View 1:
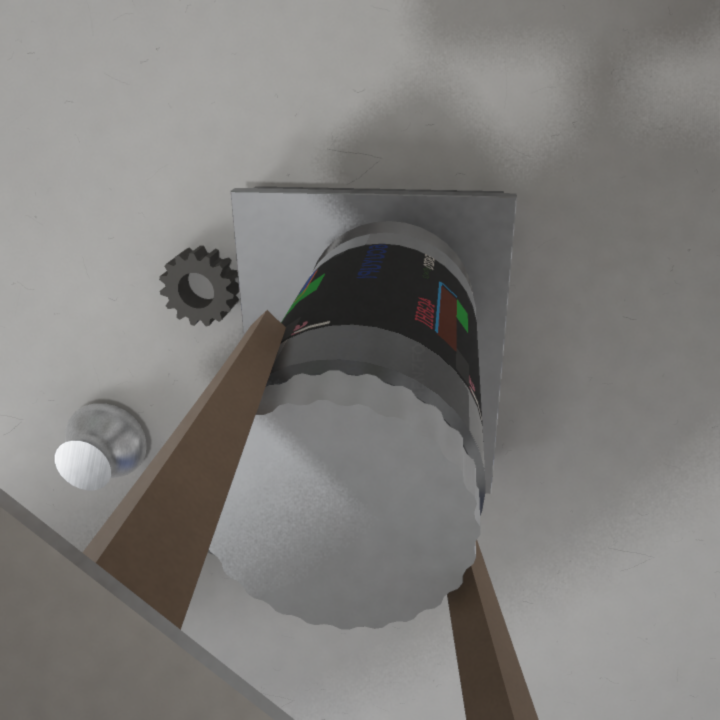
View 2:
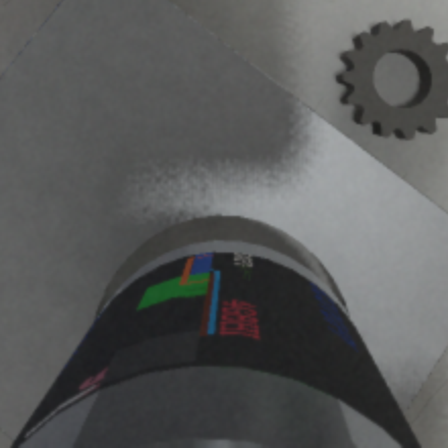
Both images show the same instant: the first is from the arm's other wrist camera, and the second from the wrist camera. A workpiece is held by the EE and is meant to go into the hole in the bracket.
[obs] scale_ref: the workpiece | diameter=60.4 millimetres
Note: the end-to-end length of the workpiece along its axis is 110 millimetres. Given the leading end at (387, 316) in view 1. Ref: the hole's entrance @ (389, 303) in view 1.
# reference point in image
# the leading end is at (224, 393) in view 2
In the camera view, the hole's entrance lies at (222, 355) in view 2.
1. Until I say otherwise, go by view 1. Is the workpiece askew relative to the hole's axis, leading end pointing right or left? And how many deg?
1° left

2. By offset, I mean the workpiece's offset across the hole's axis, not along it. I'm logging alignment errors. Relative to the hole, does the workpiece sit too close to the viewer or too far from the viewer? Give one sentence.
It sits too close to the viewer.

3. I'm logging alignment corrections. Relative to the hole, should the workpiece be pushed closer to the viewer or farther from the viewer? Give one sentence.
It should be pushed farther from the viewer.

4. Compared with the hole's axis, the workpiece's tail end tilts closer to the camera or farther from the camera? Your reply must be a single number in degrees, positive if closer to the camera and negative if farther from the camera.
-1
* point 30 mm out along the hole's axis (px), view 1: (379, 334)
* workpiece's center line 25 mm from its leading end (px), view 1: (380, 346)
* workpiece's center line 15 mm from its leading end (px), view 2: (223, 424)
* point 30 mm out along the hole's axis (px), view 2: (223, 408)
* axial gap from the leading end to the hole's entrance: 17.1 mm
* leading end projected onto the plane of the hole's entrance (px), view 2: (224, 365)
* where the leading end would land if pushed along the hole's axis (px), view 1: (392, 299)
